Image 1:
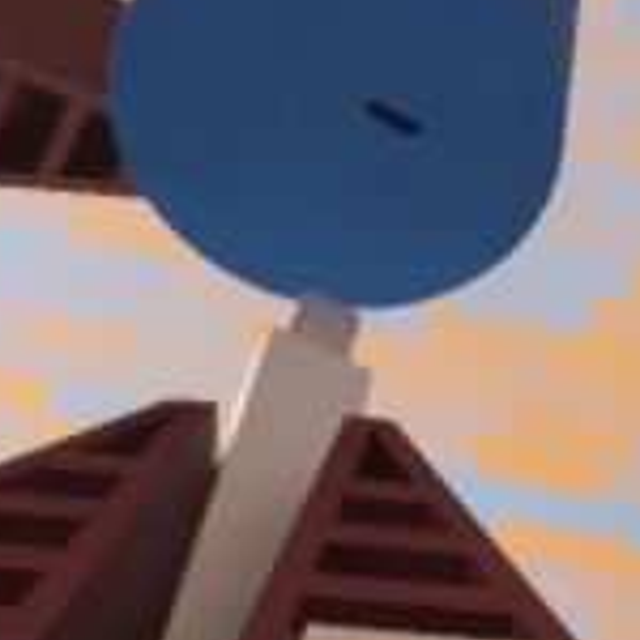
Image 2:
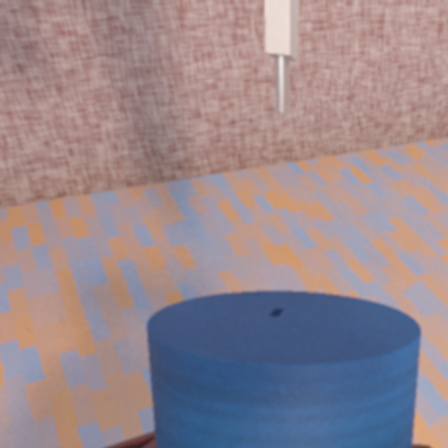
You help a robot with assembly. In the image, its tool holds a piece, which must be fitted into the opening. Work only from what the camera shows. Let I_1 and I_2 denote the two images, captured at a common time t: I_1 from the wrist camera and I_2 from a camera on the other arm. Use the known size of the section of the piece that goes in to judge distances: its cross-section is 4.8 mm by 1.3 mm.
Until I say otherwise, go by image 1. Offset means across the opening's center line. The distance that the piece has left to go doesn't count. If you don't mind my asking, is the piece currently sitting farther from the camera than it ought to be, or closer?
farther
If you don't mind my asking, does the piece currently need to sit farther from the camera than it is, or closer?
closer
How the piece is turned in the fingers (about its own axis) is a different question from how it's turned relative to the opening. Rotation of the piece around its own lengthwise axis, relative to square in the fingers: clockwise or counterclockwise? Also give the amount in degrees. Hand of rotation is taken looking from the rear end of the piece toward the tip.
24 degrees clockwise
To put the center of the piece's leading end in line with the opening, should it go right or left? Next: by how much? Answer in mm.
1 mm right
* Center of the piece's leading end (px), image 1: (330, 307)
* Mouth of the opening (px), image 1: (393, 119)
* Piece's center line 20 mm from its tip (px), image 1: (278, 482)
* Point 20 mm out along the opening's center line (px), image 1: (358, 239)
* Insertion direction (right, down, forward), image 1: [0.01, -0.55, 0.83]
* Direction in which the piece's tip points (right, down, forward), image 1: [0.01, -0.55, 0.83]
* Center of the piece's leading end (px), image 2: (282, 114)
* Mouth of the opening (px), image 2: (276, 312)
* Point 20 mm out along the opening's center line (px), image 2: (275, 177)
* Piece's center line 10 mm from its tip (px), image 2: (282, 32)
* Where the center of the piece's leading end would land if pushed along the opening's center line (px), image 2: (283, 313)
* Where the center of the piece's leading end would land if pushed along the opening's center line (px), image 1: (384, 126)
